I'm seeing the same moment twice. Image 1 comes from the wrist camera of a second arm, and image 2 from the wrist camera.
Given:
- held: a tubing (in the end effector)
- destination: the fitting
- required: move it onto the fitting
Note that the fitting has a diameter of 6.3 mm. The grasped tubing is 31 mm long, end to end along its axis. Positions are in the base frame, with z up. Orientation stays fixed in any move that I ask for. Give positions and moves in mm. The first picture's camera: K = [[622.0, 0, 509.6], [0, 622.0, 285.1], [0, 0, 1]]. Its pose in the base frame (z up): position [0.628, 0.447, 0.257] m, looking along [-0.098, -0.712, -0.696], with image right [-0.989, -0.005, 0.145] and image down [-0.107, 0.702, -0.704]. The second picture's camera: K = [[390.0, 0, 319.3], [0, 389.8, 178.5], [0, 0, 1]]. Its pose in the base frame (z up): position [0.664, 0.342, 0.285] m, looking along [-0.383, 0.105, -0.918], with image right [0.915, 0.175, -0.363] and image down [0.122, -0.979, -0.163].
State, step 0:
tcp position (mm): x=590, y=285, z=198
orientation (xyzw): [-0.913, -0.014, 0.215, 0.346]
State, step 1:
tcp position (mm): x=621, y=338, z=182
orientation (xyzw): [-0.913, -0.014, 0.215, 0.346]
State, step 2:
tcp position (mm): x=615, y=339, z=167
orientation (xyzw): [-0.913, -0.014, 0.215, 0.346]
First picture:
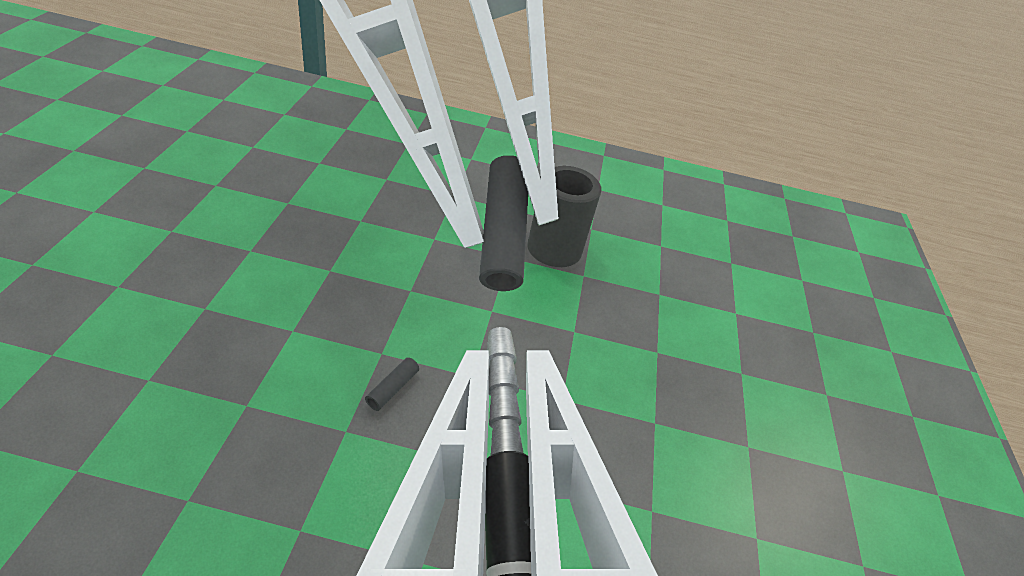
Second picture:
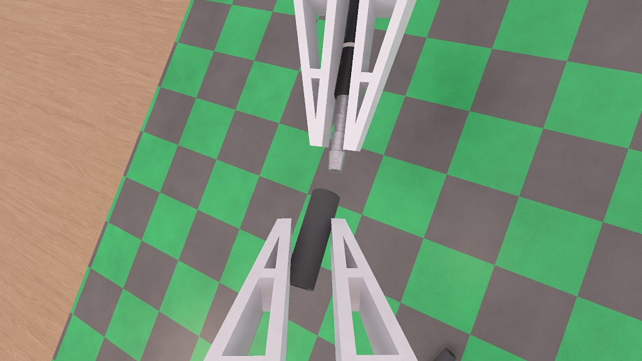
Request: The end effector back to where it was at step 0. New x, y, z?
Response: x=590, y=285, z=198

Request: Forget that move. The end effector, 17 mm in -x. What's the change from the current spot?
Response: x=-17, y=0, z=0
